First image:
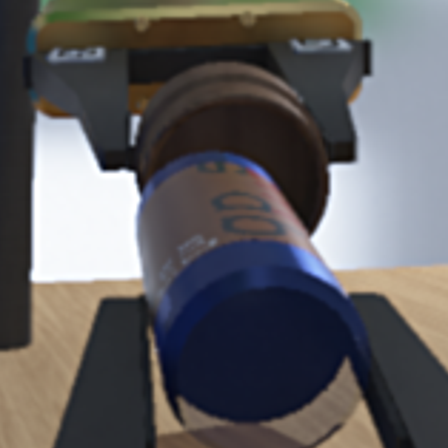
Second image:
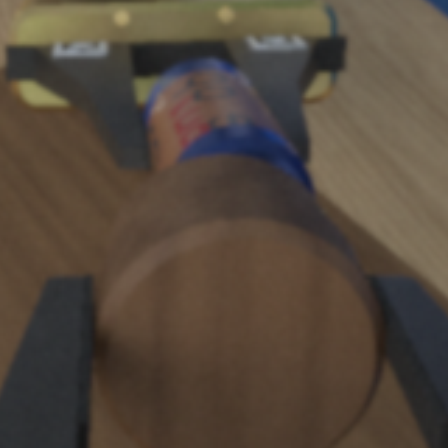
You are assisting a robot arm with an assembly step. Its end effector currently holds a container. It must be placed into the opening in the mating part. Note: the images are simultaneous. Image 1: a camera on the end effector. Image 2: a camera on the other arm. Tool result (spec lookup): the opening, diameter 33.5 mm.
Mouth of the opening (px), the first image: [235, 186]
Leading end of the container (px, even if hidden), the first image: [208, 221]
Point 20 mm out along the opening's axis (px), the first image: [246, 218]
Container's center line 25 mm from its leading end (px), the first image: [229, 274]
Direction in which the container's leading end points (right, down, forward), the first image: [-0.05, -0.18, 0.98]
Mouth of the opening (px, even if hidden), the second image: [219, 260]
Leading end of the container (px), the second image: [245, 209]
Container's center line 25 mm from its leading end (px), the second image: [223, 160]
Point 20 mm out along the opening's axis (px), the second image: [208, 209]
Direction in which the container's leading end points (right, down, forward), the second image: [0.06, 0.24, -0.97]
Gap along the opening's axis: 20 mm
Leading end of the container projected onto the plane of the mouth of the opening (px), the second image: [261, 261]
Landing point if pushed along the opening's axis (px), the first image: [201, 188]
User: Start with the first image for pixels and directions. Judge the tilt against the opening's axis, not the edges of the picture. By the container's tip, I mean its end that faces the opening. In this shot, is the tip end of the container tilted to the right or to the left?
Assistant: It's tilted to the left.
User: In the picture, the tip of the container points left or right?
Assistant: left
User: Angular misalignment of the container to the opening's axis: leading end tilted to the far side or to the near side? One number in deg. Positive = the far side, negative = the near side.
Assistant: -2
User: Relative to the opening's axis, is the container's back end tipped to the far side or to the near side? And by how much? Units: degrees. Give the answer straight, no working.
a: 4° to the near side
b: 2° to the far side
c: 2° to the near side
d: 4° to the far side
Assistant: b
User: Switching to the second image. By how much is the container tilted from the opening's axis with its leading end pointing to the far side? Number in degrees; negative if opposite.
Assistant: 0
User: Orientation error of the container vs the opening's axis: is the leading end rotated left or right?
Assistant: Right
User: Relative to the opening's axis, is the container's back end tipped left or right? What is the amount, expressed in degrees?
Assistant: 4° left
